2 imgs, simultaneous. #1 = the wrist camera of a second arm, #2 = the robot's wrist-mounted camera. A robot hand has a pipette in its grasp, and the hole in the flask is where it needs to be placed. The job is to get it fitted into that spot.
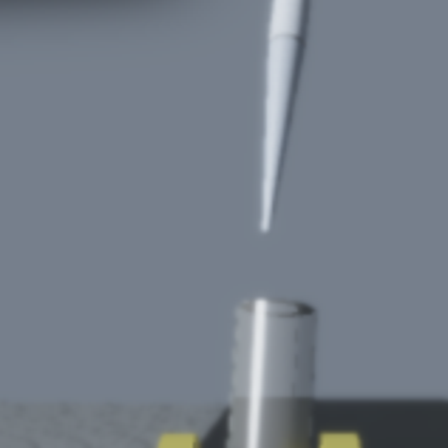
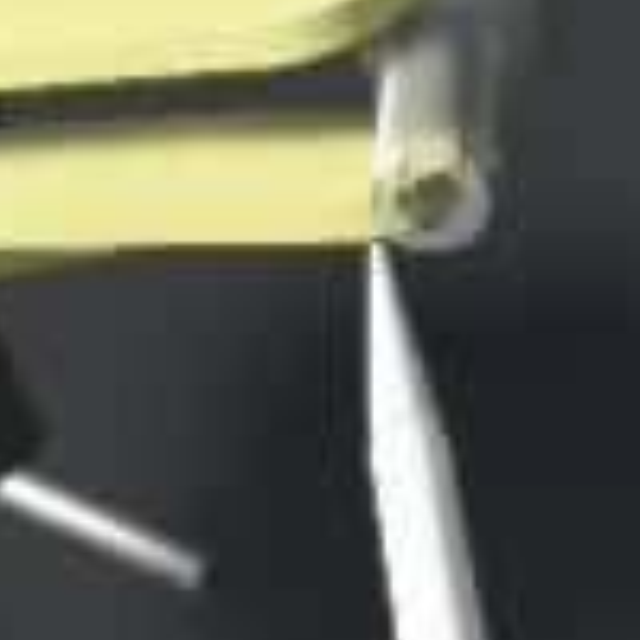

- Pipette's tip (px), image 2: (376, 247)
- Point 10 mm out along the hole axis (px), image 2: (427, 250)
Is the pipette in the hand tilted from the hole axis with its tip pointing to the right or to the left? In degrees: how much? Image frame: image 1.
Left, 2°
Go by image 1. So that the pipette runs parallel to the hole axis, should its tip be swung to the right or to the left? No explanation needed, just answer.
Right
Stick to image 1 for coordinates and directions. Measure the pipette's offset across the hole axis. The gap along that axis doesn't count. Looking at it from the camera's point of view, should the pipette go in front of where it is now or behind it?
behind
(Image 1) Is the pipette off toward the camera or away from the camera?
toward the camera
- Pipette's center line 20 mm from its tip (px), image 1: (279, 118)
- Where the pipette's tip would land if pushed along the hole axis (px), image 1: (262, 300)
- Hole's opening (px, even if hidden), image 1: (277, 308)
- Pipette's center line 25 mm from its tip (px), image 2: (399, 388)
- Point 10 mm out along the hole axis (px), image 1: (280, 244)
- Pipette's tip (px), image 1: (266, 232)
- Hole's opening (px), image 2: (431, 200)
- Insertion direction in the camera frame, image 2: [-0.02, -0.66, 0.75]
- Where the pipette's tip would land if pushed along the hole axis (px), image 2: (382, 195)
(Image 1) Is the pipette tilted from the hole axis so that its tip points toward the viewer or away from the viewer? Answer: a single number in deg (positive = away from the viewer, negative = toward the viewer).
-7
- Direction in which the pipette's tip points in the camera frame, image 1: [-0.09, 0.95, -0.28]
